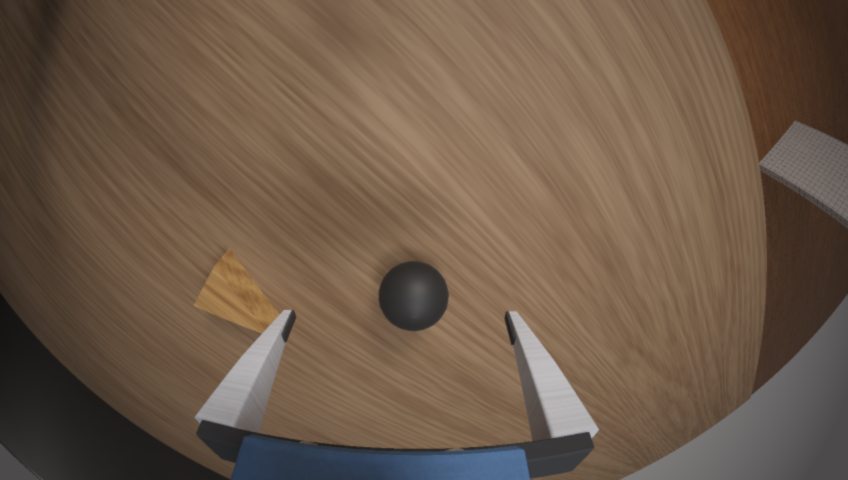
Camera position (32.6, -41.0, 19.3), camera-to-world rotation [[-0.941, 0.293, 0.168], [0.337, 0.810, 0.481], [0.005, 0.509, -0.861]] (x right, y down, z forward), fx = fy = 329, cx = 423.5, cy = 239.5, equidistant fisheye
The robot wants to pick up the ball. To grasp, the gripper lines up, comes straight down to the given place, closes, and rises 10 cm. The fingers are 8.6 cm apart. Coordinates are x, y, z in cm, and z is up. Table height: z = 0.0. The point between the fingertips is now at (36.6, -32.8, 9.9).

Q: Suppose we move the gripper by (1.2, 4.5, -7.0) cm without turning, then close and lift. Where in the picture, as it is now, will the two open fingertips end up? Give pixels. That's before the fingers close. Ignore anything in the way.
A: (347, 293) and (478, 293)

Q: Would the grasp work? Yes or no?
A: Yes
